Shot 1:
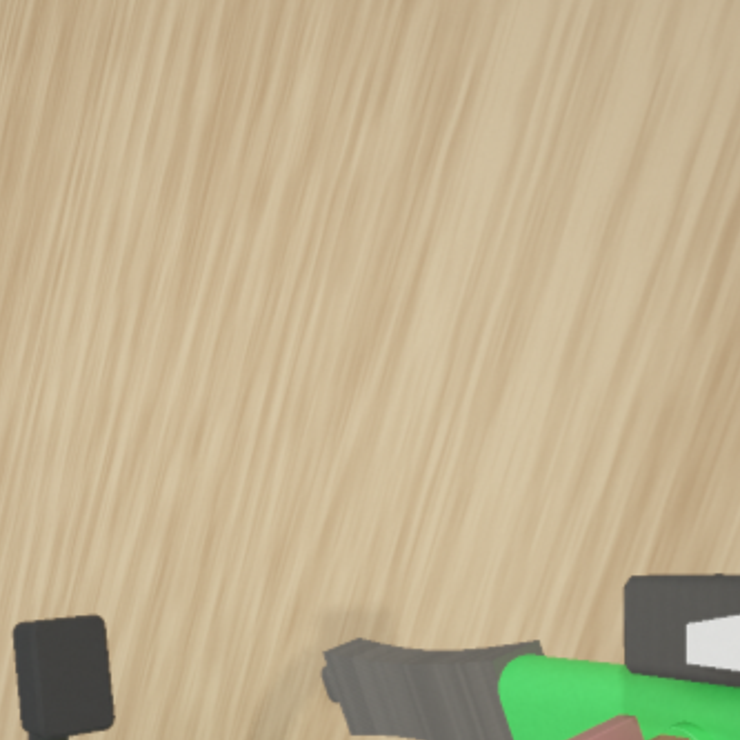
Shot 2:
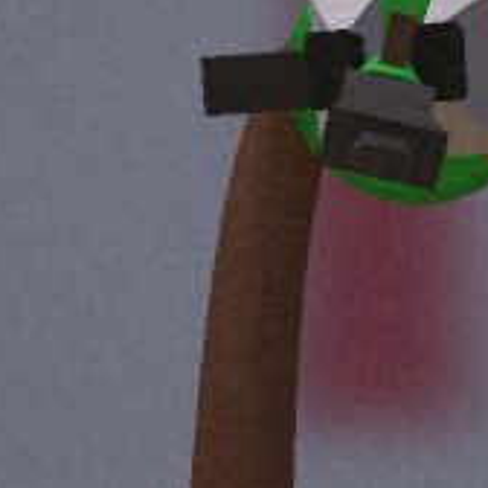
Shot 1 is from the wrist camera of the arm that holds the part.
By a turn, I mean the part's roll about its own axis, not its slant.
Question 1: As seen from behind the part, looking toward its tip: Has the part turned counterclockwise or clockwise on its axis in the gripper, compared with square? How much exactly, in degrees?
counterclockwise, 17.9 degrees

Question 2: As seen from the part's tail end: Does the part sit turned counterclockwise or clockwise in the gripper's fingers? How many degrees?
counterclockwise, 17.9 degrees

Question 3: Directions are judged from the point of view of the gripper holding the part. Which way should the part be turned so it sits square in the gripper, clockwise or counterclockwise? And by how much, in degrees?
clockwise, 17.9 degrees

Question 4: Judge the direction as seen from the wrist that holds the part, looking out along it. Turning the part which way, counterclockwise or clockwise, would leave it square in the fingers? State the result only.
clockwise
